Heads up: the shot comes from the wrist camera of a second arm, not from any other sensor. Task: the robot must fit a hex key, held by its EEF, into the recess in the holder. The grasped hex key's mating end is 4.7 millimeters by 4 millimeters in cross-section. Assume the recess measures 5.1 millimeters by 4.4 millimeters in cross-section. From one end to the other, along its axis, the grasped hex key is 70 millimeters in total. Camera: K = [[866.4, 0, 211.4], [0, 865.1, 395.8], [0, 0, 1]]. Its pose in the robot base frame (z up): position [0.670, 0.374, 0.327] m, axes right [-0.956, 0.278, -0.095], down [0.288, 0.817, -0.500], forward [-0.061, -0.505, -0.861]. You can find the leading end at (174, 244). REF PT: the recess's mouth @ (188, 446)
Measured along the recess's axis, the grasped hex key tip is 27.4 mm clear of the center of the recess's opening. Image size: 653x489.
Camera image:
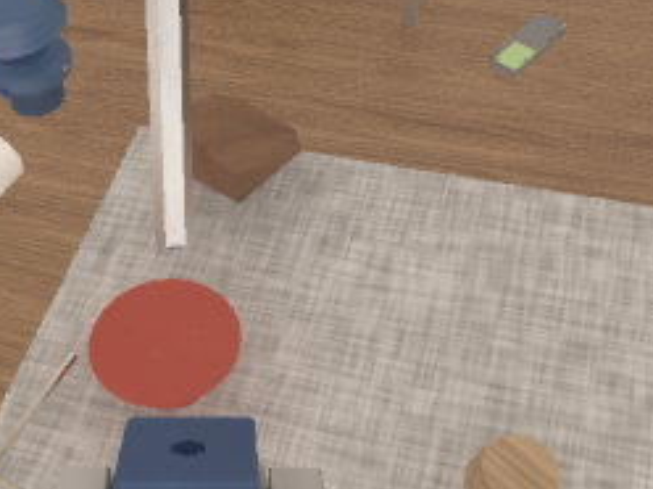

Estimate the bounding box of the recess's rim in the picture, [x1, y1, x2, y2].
[171, 438, 205, 454]
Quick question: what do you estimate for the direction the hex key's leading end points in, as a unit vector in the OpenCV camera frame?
[0.01, 0.92, 0.38]
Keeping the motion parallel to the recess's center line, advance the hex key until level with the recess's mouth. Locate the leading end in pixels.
(179, 446)
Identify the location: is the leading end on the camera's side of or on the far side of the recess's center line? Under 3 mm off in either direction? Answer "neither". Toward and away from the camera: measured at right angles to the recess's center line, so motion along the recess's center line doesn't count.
neither
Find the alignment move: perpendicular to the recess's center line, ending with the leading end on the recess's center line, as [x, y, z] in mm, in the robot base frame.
[-1.1, 0.4, -0.1]
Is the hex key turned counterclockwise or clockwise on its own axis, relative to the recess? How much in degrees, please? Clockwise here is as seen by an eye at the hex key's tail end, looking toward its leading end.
Unclear from this view: probably between 48° clockwise and 15° clockwise. A closer look or another angle would help.
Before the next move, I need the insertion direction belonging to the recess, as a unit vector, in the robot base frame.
[0.23, 0.53, -0.81]
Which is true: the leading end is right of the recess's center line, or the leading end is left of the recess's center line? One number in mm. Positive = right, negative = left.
-1.2
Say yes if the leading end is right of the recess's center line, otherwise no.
no
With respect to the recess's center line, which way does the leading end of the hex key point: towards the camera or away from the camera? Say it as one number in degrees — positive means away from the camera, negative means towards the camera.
-2
